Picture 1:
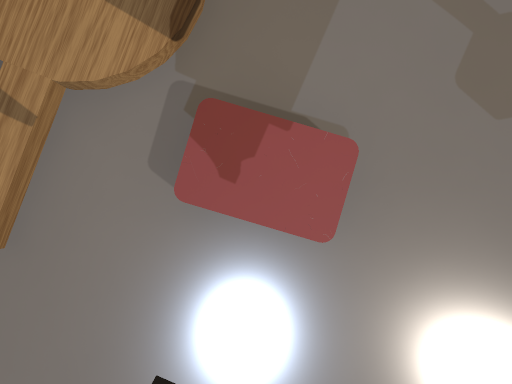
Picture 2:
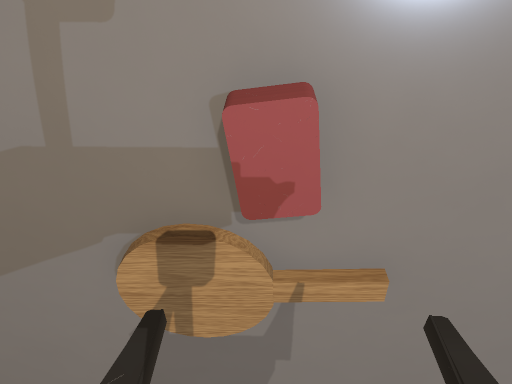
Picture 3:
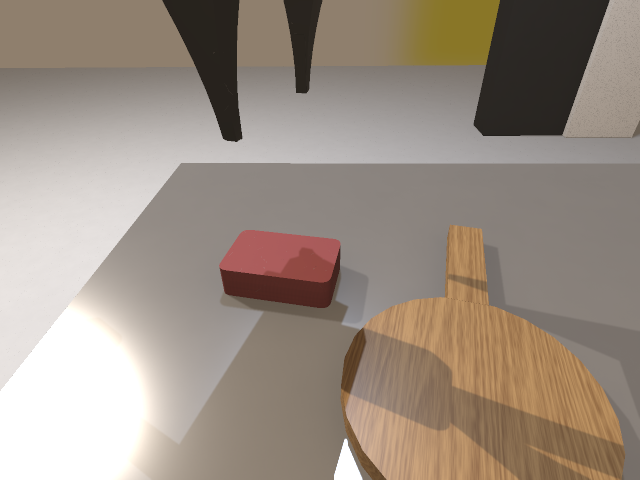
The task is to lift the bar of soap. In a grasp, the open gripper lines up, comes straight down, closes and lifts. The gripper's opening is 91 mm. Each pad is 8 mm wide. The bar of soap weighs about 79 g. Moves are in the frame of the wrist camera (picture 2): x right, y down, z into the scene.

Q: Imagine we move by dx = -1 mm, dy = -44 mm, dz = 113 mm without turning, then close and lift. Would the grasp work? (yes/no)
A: yes

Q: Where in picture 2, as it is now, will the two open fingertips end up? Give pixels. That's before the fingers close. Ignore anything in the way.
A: (207, 192) and (340, 193)

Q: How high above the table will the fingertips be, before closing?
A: 8 mm
